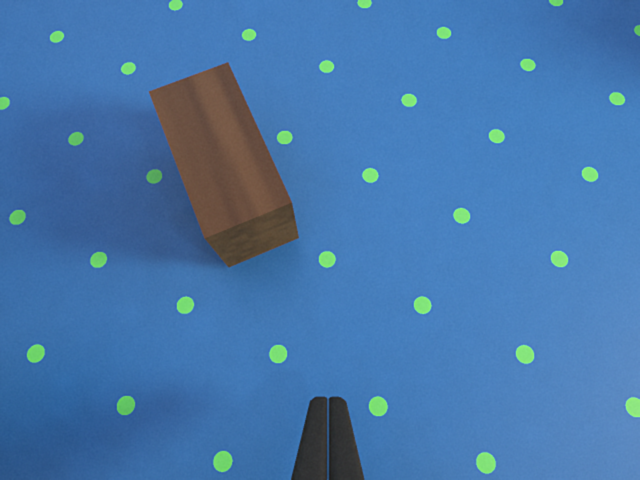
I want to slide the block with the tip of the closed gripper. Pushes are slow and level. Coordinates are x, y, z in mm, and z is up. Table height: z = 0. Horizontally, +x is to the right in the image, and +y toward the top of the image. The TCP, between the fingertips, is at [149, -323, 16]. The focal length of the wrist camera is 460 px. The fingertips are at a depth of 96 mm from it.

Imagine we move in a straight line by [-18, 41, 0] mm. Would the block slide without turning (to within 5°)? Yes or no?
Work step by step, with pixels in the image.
The push goes from [328, 405] to [250, 222].
In the image, it goes mostly up.
The center of mass is at [228, 169]. Projected to the push's height, it's at [225, 163].
The push's line passes through the center of mass.
Pushing up, through the center of mass, slides it with almost no turn.
Answer: Yes
